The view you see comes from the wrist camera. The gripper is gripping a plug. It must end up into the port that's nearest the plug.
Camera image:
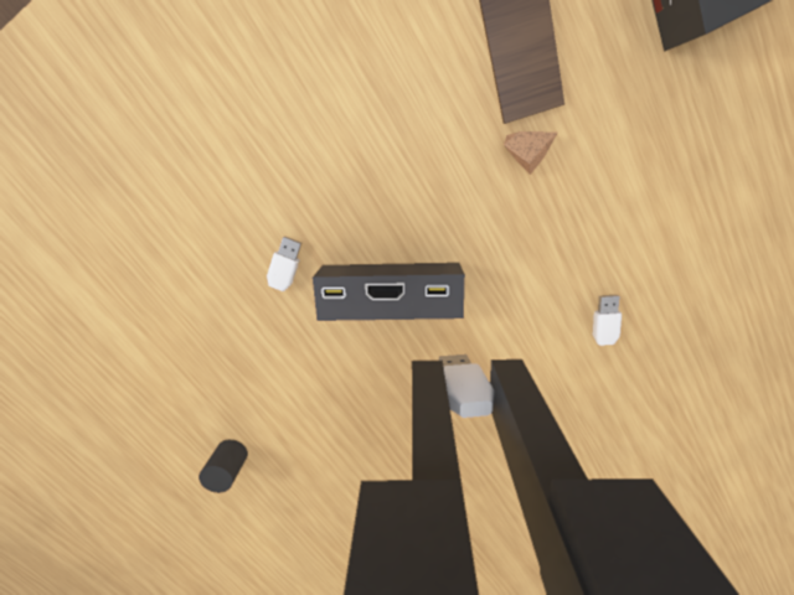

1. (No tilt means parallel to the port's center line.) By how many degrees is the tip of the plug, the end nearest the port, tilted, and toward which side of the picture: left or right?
7° to the left
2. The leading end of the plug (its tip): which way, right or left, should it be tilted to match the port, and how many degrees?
Right, 7°
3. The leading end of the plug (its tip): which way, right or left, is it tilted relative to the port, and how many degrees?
Left, 7°
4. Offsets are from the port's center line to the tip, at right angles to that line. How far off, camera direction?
3.1 mm too far from the camera.
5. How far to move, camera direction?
3.1 mm toward the camera.
